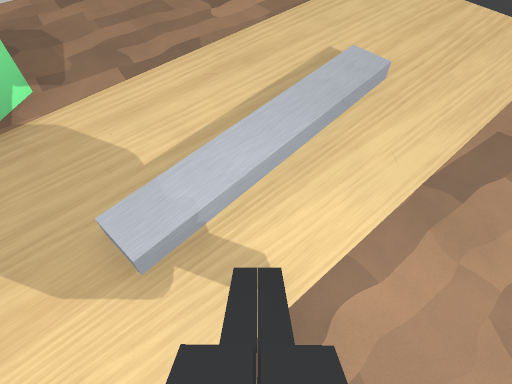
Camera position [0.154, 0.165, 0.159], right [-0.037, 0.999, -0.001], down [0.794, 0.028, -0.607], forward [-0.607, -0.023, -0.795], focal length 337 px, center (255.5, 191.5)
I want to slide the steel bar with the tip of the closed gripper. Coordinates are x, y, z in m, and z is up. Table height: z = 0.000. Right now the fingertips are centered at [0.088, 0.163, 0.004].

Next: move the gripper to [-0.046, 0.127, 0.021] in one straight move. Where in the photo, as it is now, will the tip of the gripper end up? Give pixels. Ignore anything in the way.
[211, 82]

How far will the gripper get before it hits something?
About 0.040 m

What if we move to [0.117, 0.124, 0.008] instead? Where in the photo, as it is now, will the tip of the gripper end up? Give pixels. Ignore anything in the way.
[163, 336]
